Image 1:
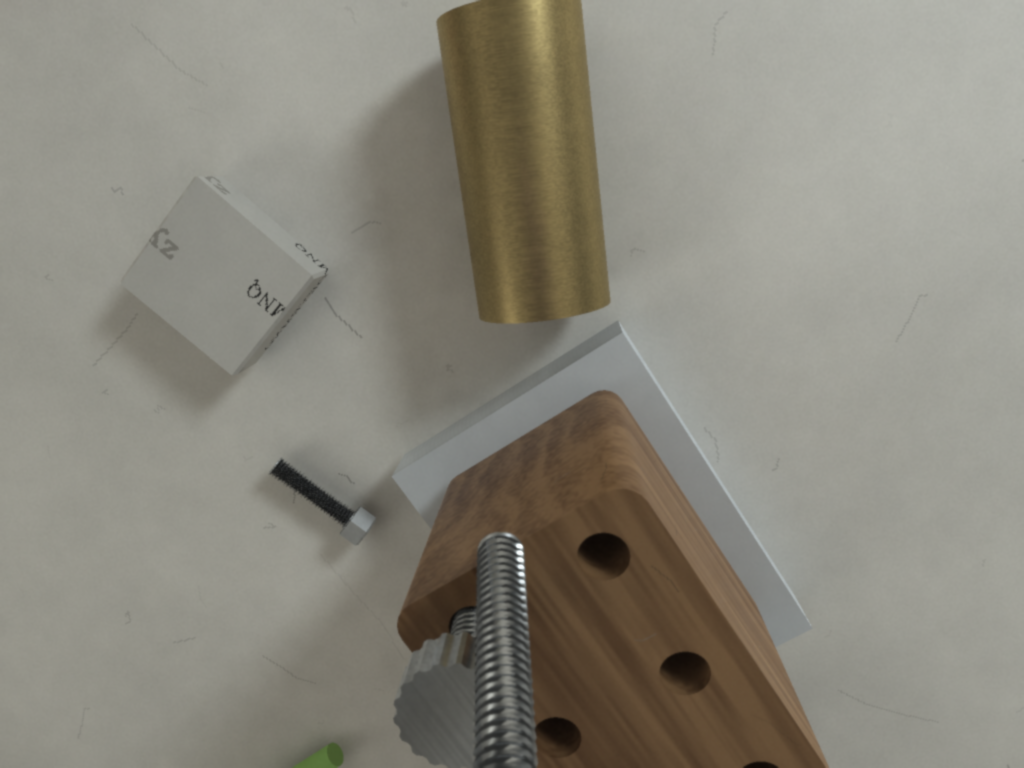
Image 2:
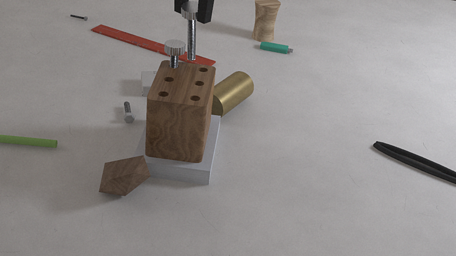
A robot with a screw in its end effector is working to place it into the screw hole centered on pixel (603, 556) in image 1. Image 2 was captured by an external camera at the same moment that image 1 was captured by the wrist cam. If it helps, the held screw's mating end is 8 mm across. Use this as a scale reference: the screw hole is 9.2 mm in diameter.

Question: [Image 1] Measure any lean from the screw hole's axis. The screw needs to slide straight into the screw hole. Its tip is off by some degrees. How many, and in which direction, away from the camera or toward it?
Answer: 11 degrees, toward the camera.

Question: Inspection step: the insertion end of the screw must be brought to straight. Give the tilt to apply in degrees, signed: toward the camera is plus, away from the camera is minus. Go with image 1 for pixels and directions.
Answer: -11°

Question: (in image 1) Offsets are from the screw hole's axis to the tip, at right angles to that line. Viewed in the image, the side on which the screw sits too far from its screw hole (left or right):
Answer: Left

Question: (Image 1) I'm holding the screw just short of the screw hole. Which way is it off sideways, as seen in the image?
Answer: Left.

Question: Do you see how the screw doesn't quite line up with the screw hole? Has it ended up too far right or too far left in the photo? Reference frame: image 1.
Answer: It's ended up too far left.

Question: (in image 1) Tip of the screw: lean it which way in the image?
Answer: Right

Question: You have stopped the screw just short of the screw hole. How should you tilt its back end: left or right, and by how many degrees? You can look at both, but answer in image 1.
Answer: Left, 6°

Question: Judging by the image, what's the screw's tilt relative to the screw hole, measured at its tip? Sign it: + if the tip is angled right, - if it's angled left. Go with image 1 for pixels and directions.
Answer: -6°

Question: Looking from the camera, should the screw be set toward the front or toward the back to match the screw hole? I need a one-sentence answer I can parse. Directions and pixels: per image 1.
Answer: It should be set toward the back.
